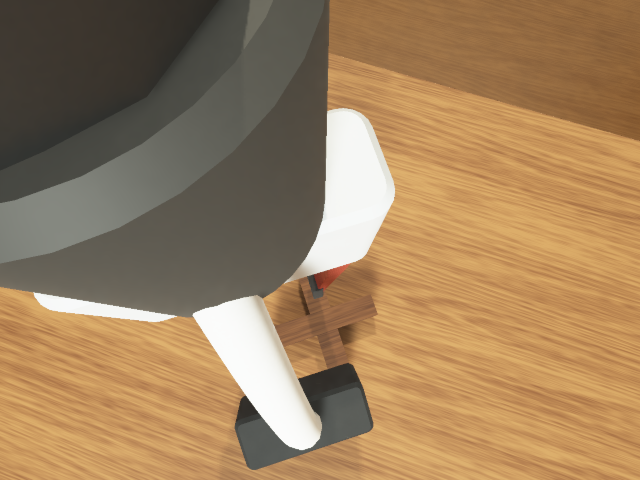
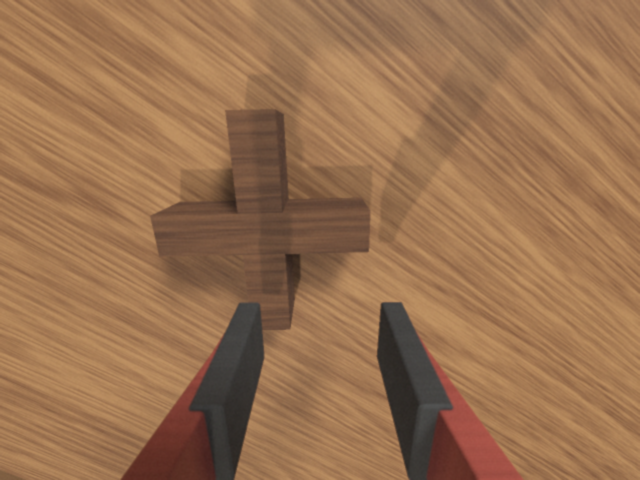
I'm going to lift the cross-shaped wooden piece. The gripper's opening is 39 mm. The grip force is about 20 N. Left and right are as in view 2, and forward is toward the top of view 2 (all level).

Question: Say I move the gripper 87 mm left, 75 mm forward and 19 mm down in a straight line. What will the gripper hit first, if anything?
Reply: Nothing
